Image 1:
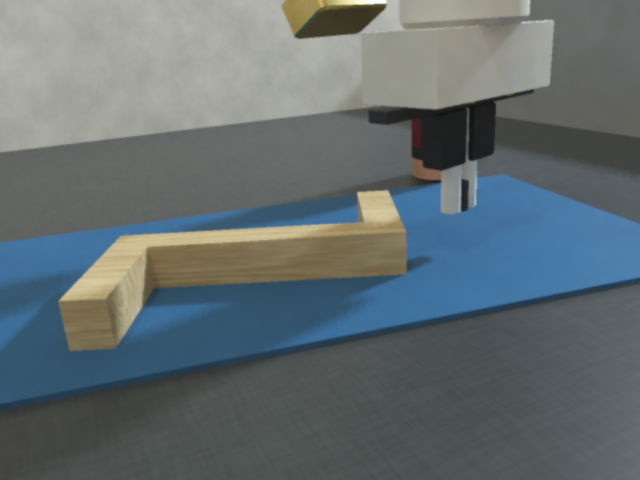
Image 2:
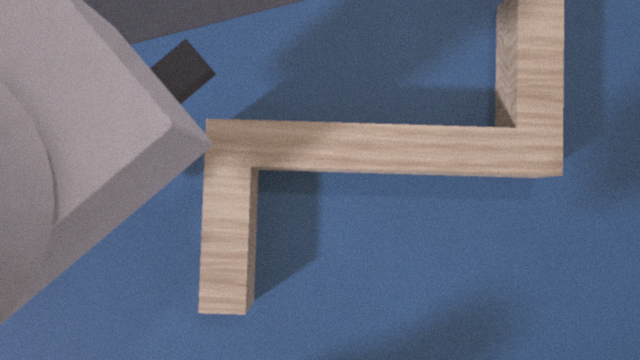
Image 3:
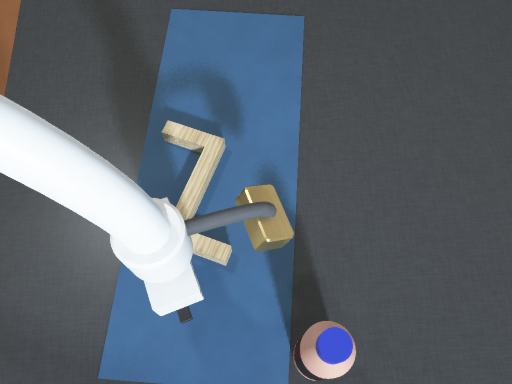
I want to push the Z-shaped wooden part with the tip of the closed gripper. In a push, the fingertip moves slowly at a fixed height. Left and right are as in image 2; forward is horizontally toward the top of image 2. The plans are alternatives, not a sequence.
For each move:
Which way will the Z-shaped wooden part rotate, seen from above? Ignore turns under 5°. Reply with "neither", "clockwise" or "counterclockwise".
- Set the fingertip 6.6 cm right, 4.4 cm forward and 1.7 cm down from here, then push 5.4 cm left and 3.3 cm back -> counterclockwise
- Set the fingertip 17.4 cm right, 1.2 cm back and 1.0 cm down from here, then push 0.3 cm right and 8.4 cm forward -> counterclockwise
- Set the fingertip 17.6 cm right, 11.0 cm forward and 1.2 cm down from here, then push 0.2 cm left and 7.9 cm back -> clockwise
